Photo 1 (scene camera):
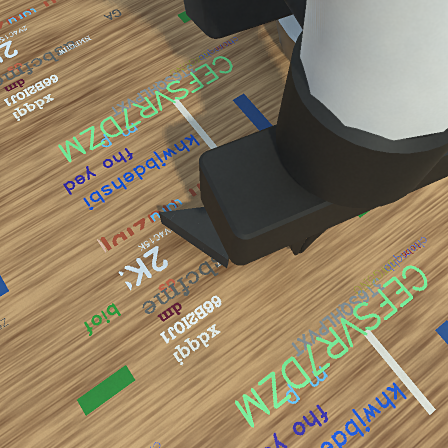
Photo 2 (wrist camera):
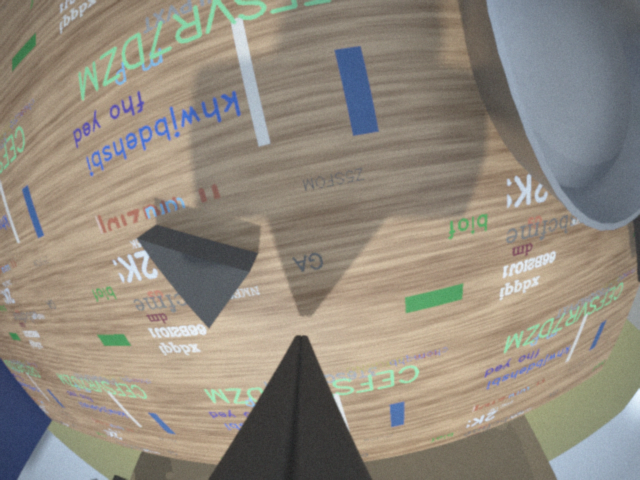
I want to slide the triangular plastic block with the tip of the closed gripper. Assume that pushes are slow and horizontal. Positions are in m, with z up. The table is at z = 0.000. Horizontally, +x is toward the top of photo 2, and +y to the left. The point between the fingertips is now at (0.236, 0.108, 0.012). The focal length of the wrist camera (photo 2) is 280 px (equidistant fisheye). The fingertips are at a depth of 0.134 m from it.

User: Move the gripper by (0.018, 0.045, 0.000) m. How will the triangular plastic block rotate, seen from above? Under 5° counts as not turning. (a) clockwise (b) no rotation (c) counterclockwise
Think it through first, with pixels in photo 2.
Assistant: The push goes from (301, 339) to (210, 307).
In photo 2, it goes mostly left.
The center of mass is at (202, 272).
The push's line passes below the center of mass.
Pushing left, below the center of mass, turns it clockwise.
Answer: a

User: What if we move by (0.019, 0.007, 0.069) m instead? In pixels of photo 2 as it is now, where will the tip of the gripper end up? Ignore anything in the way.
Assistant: (264, 447)

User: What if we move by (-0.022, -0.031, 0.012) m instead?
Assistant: (361, 382)
